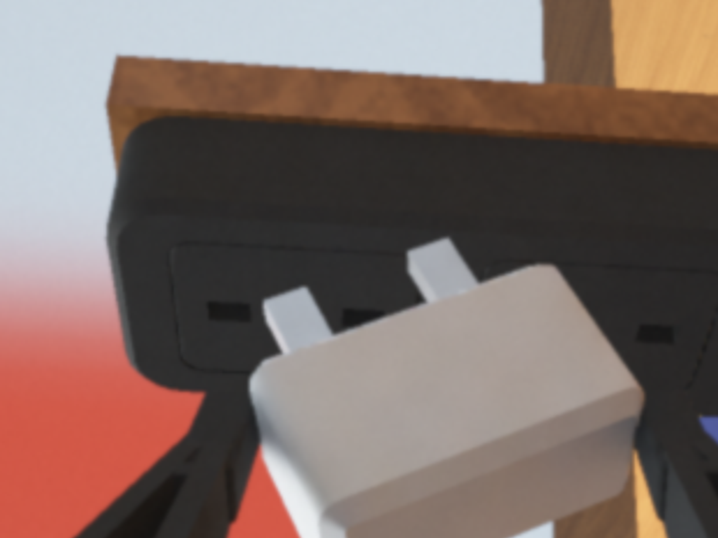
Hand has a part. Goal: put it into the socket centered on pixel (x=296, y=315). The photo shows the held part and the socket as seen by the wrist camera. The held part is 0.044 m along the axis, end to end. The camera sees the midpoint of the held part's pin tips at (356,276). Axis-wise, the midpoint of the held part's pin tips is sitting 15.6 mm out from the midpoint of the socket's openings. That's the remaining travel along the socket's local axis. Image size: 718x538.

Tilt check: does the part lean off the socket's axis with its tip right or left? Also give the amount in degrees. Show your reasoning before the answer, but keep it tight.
Tip at (356,276)
30 mm back along its center line: (446,429)
If it were straight, that would be at (348,447)
The difference has a component of 96.9 px right
At about 7.67 px/mm, that's 96.9 / 7.67 = 12.6 mm
Its tail end leans asin(12.6 / 30) = 25° that way, so its tip points left
Answer: left, 25 degrees
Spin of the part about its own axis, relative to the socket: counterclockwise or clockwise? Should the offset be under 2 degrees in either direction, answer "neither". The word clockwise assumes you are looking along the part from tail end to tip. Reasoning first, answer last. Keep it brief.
Across its tip, its midline runs from (263,308) to (446,245)
Matched to the socket, that would run from (263,302) to (446,251)
So it's rolled about 5° counterclockwise
Answer: counterclockwise
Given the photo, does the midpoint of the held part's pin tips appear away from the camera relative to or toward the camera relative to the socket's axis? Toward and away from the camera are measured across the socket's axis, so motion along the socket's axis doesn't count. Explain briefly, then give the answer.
Tip at (356,276), socket at (296,315)
Gap along the axis ≈ 15.6 mm
Pushed straight in, it lands at (360,199)
Its miss has a component of 120.8 px toward the camera
Scale that way ≈ 4.4 px/mm
Offset = 120.8 / 4.4 = 27.5 mm
Answer: toward
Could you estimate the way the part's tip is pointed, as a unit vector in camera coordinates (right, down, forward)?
[-0.43, -0.73, 0.53]
